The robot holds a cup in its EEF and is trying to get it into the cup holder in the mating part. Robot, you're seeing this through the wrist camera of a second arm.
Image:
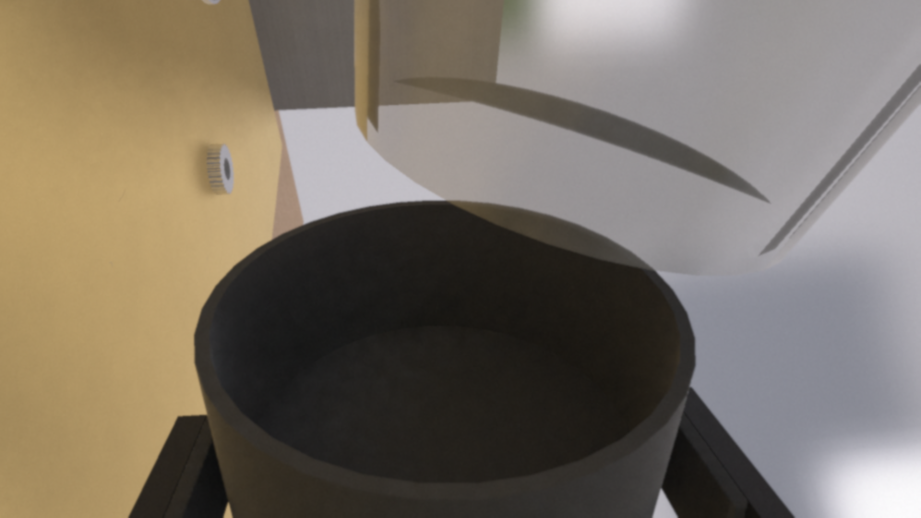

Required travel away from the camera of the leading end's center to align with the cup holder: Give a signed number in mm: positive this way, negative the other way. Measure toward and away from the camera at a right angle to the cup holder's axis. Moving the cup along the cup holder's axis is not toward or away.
-4

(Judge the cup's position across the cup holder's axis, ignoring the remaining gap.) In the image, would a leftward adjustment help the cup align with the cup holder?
Yes

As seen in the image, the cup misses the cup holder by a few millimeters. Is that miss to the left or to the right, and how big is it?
To the right, 14 mm

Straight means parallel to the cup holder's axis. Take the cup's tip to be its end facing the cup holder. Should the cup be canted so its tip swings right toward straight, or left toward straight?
Right

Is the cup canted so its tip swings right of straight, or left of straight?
Left
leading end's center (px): [568, 154]
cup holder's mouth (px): [446, 298]
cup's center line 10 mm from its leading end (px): [597, 74]
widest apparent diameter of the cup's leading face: 454 px
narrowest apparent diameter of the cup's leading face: 138 px
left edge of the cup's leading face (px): [362, 98]
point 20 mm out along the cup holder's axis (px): [448, 157]
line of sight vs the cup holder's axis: 56 degrees
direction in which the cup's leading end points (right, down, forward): [-0.24, 0.85, 0.48]
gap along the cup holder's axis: 20 mm
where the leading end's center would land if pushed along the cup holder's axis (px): [552, 290]
